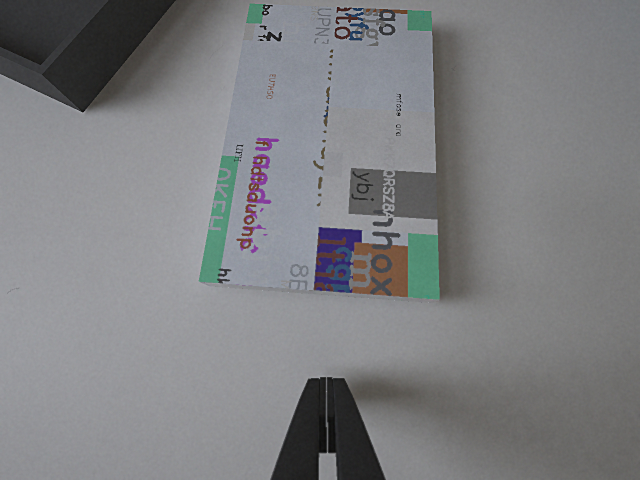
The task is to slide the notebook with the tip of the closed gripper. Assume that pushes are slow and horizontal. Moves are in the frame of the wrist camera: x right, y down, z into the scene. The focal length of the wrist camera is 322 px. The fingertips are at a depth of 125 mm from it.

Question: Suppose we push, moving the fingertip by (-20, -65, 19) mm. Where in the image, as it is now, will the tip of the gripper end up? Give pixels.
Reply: (280, 227)

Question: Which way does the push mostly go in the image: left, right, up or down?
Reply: up

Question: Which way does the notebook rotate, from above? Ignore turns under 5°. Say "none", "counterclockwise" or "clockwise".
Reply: clockwise

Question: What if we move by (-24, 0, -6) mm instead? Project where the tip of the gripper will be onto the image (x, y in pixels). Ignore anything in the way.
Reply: (262, 399)

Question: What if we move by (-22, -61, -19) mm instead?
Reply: (261, 235)
